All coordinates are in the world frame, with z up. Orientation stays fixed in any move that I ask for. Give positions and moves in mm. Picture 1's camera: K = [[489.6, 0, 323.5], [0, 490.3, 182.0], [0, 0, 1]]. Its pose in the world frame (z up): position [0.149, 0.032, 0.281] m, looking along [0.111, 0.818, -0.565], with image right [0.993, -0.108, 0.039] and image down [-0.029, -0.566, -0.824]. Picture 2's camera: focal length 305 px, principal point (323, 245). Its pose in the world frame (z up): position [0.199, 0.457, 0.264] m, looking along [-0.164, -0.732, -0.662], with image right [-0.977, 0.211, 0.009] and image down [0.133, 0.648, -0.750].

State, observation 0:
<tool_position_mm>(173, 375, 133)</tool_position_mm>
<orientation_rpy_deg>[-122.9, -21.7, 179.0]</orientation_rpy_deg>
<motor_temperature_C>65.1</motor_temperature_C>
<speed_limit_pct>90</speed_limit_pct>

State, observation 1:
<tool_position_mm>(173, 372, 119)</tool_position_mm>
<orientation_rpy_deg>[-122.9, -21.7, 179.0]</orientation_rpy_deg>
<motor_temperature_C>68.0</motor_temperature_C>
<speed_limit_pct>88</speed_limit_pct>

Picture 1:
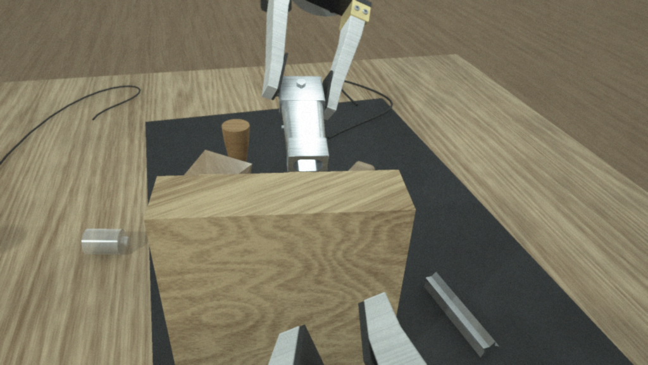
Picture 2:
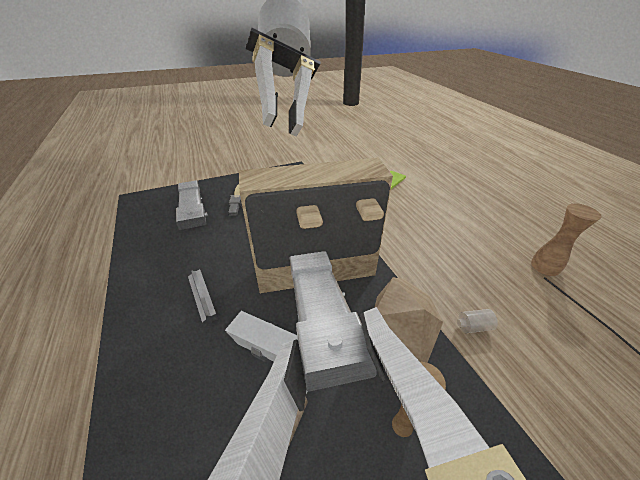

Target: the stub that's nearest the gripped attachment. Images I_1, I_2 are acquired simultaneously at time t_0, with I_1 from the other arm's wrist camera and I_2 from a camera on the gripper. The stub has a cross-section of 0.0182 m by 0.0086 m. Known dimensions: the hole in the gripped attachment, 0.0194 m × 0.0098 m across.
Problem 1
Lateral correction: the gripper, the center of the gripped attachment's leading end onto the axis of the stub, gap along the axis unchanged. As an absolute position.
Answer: (165, 372, 131)
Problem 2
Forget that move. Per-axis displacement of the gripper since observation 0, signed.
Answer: (0, -3, -14)
